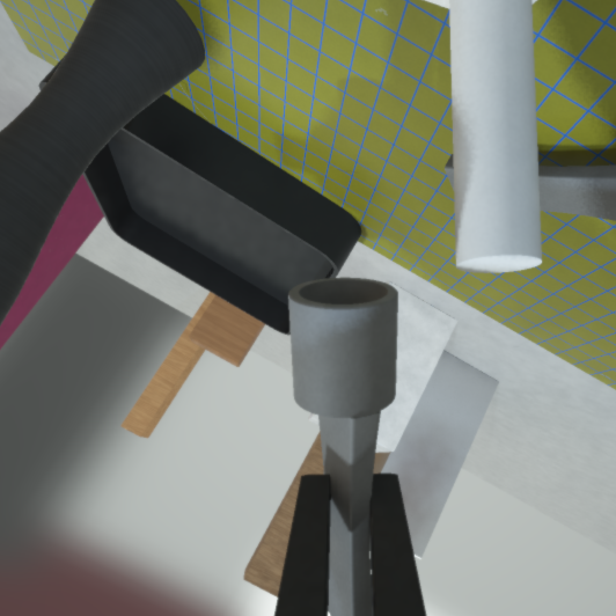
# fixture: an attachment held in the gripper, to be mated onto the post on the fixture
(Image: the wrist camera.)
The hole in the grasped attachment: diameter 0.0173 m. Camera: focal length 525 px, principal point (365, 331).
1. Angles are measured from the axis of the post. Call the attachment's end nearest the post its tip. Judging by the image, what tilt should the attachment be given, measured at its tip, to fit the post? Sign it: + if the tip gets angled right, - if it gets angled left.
-3.2°
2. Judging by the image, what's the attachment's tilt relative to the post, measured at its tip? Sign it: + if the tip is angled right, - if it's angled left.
3.2°
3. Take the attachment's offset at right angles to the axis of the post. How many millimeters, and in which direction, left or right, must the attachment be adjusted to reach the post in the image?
30 mm, right
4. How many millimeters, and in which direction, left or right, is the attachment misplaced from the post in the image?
30 mm, left
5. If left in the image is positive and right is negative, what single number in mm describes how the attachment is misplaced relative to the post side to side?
+30 mm
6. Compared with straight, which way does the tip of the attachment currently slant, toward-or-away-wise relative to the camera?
Toward the camera
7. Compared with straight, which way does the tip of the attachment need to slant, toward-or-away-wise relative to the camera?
Away from the camera
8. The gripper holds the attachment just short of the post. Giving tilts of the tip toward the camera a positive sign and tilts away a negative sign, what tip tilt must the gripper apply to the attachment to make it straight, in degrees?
-25.3°
